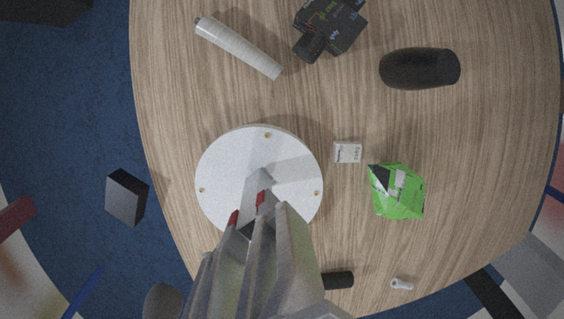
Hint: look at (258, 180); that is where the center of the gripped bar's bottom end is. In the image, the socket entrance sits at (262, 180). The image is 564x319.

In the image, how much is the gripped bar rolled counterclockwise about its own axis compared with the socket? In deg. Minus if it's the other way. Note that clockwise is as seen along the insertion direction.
0
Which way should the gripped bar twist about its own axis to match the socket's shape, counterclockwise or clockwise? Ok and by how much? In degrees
0°
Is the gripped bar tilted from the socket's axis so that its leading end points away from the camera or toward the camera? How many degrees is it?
Toward, 1°
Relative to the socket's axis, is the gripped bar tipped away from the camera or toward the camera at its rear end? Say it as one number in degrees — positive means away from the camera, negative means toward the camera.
1
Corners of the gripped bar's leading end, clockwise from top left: (244, 179), (259, 167), (272, 181), (257, 192)
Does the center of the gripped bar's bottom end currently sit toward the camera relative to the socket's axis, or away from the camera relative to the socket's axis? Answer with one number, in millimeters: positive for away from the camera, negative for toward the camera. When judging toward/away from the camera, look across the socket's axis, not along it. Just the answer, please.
-3
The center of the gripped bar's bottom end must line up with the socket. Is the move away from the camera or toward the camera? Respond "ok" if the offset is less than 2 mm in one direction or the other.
Away
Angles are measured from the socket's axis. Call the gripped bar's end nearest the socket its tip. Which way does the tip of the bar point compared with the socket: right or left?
Left
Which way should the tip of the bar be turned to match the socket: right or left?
Right
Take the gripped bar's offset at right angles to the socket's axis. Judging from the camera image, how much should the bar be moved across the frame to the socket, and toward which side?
4 mm toward the right
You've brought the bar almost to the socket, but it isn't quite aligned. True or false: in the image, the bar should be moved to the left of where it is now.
False
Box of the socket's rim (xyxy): [248, 167, 276, 193]
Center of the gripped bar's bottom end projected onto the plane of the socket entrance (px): (258, 177)
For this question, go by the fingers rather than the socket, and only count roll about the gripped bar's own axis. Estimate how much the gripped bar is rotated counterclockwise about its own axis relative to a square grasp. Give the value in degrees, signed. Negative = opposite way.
0
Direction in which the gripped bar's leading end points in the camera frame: [-0.07, -0.34, 0.94]
